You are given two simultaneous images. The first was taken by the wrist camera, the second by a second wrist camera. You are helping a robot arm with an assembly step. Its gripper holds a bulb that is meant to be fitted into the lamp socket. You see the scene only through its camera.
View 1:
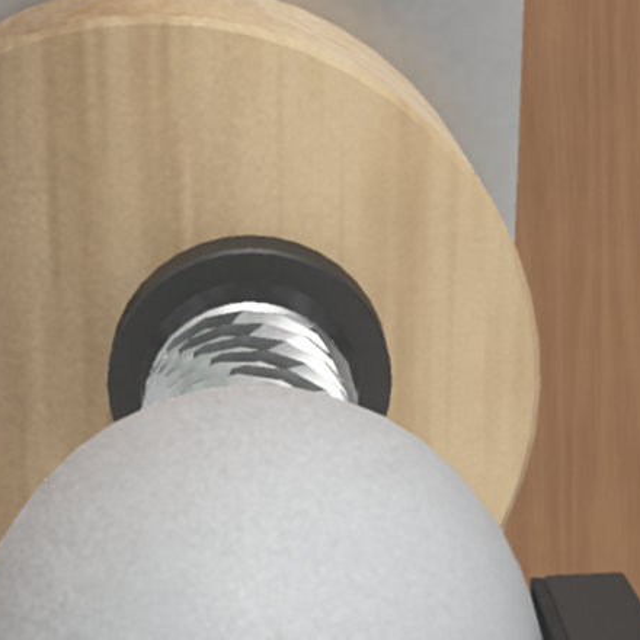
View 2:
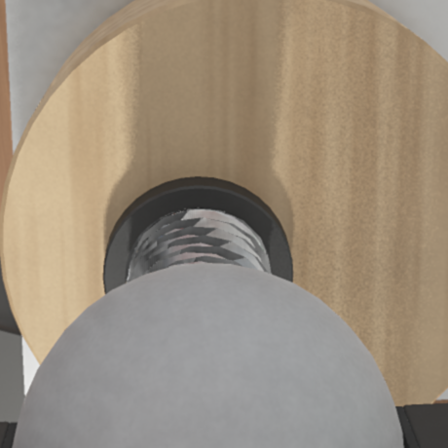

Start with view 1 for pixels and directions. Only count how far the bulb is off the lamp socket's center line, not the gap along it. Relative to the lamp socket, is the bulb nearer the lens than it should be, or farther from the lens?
Farther

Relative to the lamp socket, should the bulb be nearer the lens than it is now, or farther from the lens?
Nearer

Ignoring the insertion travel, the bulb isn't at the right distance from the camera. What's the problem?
It's too far from the camera.
